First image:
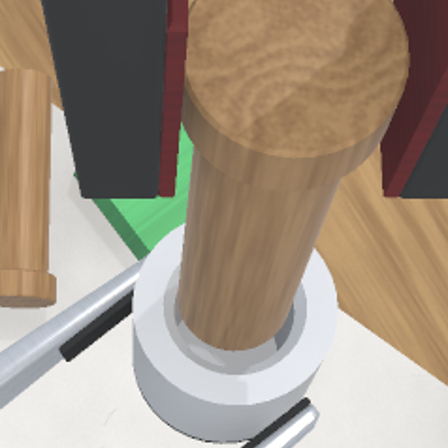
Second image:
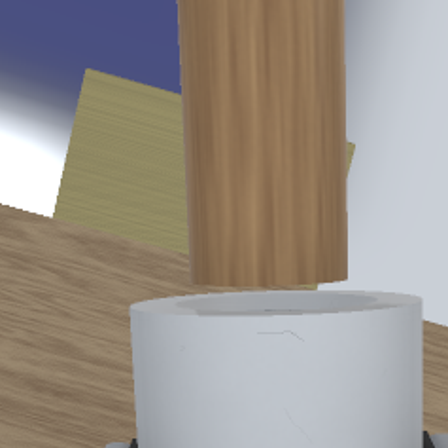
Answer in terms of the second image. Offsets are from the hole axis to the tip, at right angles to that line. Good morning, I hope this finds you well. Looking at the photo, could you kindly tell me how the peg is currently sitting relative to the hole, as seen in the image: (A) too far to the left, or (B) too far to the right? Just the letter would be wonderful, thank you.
A
